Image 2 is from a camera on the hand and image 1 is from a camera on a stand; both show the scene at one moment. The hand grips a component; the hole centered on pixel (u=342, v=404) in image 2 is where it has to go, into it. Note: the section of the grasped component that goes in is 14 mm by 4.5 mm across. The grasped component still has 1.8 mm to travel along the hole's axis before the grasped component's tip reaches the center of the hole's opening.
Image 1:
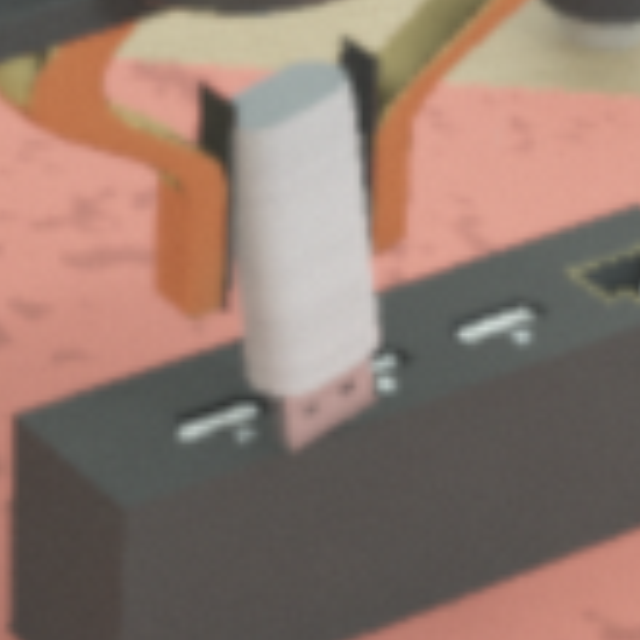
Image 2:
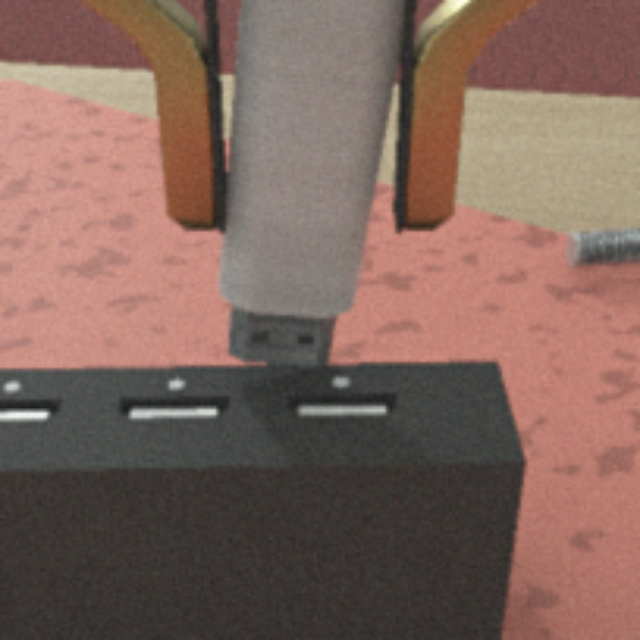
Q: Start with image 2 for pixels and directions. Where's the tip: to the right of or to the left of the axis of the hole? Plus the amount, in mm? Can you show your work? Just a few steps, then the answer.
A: Tip at (278, 357), hole at (342, 404)
Gap along the axis ≈ 1.8 mm
Pushed straight in, it lands at (278, 369)
Its miss has a component of 62.9 px to the left
Scale that way ≈ 7.46 px/mm
Offset = 62.9 / 7.46 = 8.4 mm
So: 8.4 mm left
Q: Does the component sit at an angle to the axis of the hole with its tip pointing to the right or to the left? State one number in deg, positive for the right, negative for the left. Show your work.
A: Tip at (278, 357)
30 mm back along its center line: (307, 136)
If it were straight, that would be at (268, 131)
The difference has a component of 39.3 px to the right
At about 8.52 px/mm, that's 39.3 / 8.52 = 4.6 mm
Its top leans asin(4.6 / 30) = 9° that way, so its tip points to the left
So: -9
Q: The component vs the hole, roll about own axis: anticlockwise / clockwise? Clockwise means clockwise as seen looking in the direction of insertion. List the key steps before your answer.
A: Across its tip, its midline runs from (227, 353) to (328, 361)
Matched to the hole, that would run from (227, 351) to (329, 363)
So it's rolled about 5° anticlockwise
So: Anticlockwise
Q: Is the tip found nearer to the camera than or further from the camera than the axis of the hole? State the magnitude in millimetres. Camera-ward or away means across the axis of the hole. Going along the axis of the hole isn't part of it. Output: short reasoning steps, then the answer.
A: Image 2: tip at (278, 357), hole at (342, 404)
Image 1: tip at (320, 419), hole at (218, 415)
Let g be the gap along the axis, d the offset away from image 2's camera, and s the offset to the right in image 2
s ≈ -8.4 mm
In image 2 it looks 6.5 mm out along the axis: 0.85 g + 0.53 d + 0.02 s = 6.5
In image 1 it looks 0.3 mm out along the axis: 0.84 g - 0.42 d - 0.33 s = 0.3
Solving: g = 1.9 mm, d = 9.6 mm
So: 9.6 mm further
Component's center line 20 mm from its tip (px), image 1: (305, 285)
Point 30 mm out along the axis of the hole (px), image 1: (227, 205)
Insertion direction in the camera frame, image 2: [0.02, 0.76, 0.65]
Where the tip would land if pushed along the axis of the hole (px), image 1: (319, 432)
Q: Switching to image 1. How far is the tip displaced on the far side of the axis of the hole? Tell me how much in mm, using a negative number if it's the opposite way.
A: -2.1
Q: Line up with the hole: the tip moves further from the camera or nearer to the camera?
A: Further
